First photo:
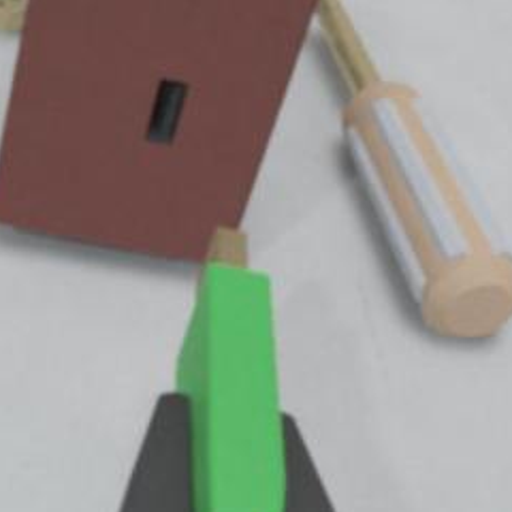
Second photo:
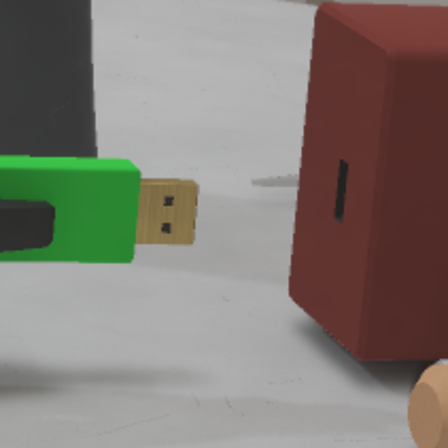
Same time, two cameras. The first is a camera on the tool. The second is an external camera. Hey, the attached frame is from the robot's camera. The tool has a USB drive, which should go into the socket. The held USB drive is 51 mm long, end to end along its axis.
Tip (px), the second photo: (193, 212)
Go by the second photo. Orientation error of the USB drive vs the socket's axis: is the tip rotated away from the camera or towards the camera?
Towards
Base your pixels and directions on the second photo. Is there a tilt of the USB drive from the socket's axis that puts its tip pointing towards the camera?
Yes
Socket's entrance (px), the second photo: (341, 191)
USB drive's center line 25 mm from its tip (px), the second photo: (65, 209)
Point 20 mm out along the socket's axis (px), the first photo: (167, 184)
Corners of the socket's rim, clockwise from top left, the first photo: (160, 77), (190, 83), (171, 146), (143, 140)
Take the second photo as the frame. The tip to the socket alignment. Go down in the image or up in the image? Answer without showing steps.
Up
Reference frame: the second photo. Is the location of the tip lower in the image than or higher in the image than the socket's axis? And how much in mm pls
Lower, 4.2 mm
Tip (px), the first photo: (220, 261)
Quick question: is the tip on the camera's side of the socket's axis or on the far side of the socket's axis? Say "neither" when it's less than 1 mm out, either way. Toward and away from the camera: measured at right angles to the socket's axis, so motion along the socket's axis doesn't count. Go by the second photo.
Camera's side
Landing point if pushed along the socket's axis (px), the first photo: (211, 132)
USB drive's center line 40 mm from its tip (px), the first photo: (224, 486)
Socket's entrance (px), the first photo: (166, 112)
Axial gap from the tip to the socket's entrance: 33.1 mm
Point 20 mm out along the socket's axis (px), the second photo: (245, 190)
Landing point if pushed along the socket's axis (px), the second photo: (354, 212)
